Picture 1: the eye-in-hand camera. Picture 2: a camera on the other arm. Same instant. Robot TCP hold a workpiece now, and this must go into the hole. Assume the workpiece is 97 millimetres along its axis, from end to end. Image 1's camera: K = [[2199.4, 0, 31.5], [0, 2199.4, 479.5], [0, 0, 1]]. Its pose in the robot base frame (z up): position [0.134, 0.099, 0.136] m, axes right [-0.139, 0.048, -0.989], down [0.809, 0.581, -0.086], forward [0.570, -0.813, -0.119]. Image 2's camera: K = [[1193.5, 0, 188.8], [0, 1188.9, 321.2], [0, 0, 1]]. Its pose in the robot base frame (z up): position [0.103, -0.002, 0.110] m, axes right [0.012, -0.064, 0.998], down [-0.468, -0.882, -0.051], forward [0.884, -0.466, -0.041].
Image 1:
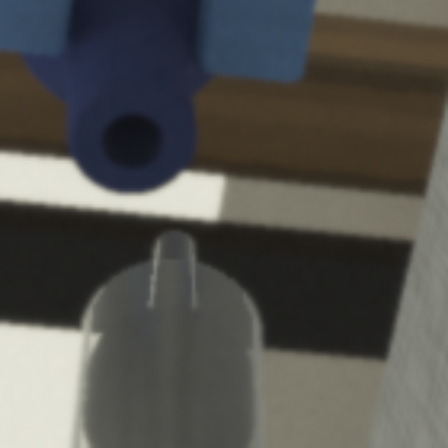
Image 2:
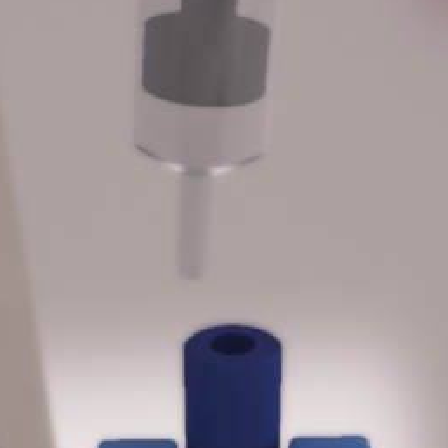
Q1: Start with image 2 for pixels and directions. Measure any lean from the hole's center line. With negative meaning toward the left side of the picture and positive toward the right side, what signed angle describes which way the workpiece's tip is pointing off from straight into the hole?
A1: -4°

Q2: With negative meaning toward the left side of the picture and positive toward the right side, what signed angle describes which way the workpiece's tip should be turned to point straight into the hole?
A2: +4°

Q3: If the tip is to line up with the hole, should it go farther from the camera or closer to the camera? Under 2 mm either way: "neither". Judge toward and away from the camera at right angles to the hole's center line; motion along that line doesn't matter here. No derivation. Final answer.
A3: Closer

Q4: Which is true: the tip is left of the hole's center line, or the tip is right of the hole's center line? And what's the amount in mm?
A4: Left, 4.4 mm

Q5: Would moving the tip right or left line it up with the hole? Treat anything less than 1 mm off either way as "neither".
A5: Right

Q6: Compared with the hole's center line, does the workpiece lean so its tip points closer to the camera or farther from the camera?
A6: Farther

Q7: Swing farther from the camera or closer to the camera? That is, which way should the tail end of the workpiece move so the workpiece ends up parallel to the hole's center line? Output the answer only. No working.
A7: Farther

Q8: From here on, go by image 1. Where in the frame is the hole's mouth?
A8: (132, 141)

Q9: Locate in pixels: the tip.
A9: (175, 247)

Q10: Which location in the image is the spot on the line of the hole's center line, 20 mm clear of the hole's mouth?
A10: (140, 272)

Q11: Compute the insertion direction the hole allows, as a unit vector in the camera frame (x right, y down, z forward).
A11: [0.01, -0.61, 0.79]

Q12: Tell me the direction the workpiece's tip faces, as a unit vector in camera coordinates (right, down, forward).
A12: [0.07, -0.55, 0.83]

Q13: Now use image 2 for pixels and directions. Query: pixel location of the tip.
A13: (190, 273)

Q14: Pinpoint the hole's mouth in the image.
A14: (232, 343)

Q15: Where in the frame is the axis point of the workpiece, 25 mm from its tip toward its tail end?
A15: (206, 45)

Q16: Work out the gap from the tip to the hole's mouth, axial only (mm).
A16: 5.4 mm

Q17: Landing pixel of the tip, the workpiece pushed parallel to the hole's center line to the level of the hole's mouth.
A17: (191, 318)

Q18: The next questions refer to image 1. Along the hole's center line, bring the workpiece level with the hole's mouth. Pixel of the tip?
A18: (172, 213)
